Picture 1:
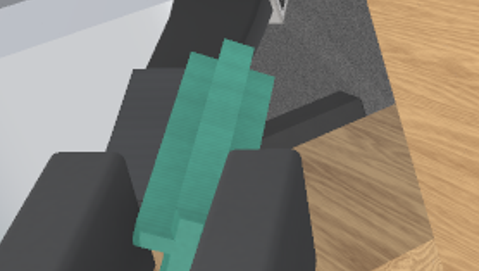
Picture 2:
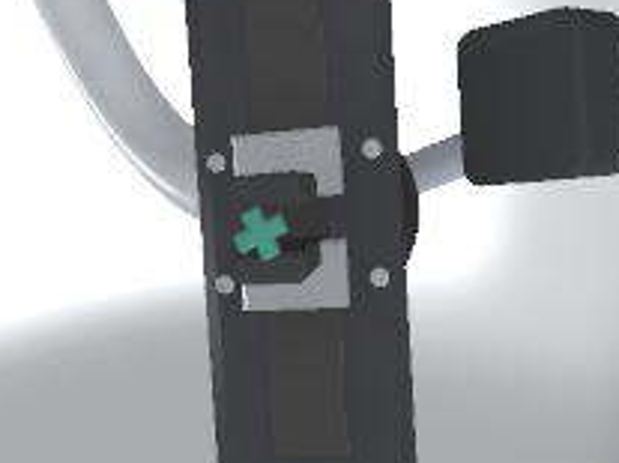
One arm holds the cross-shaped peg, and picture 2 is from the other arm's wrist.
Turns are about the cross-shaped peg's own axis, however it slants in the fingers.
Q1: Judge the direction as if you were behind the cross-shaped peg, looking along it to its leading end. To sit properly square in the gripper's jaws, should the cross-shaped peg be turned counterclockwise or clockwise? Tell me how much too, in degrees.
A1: 23 deg counterclockwise
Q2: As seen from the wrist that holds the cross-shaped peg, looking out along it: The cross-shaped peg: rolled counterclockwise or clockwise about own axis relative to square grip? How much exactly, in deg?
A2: 23 deg clockwise
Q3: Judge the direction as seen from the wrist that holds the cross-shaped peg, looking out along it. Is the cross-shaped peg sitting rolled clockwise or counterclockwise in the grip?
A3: clockwise
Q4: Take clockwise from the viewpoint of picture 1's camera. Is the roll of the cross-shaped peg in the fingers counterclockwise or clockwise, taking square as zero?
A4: clockwise
